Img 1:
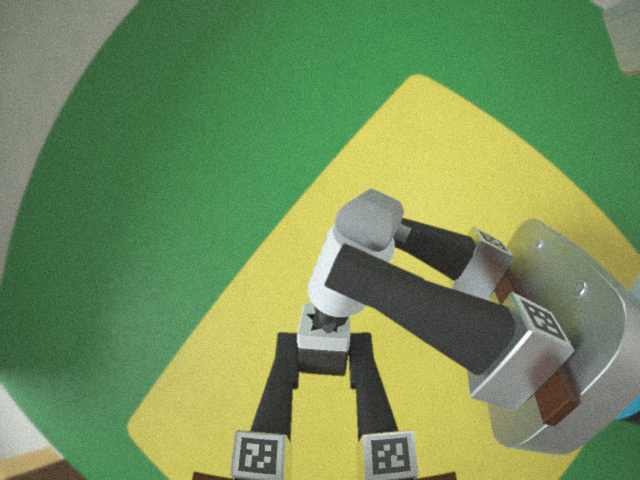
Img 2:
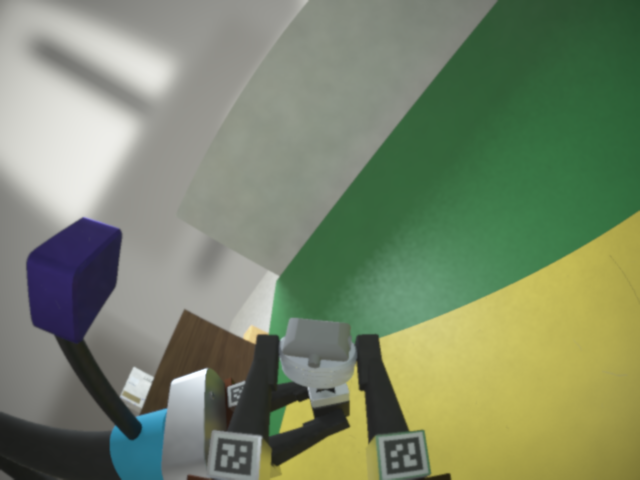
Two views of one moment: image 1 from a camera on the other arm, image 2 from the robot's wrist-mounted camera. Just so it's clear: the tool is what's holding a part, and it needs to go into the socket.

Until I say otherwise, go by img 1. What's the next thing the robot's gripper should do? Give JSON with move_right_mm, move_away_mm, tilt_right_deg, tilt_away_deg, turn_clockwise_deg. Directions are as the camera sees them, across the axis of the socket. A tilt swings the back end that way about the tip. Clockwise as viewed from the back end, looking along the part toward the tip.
{"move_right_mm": 0.4, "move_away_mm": 4.7, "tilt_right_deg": -18, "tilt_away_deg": 0, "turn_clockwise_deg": -18}

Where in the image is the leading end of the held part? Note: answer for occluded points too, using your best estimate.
(324, 325)

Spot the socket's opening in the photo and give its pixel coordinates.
(325, 319)

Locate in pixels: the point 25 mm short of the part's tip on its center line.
(348, 272)

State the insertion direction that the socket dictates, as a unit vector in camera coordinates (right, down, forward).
[-0.02, 0.89, 0.45]

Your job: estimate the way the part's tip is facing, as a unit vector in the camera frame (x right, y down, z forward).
[-0.32, 0.84, 0.43]

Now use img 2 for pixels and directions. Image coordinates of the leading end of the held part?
(317, 383)

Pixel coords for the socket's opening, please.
(326, 383)

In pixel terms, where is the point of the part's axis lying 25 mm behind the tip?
(317, 362)

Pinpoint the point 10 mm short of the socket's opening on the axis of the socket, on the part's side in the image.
(325, 371)

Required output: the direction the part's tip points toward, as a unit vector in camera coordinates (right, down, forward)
[-0.01, 0.77, 0.63]

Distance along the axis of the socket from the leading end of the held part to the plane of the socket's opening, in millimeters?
1.4 mm

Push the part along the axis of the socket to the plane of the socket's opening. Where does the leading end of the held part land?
(318, 384)

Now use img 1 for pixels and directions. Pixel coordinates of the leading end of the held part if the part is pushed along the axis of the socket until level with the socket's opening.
(324, 327)

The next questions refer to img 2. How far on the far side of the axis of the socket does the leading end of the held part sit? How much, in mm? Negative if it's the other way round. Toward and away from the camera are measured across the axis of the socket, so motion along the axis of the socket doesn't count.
-0.4

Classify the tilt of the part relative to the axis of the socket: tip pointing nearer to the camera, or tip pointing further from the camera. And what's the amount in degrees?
17 degrees further

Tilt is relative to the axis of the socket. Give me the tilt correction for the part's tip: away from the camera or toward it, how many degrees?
Toward the camera, 17°
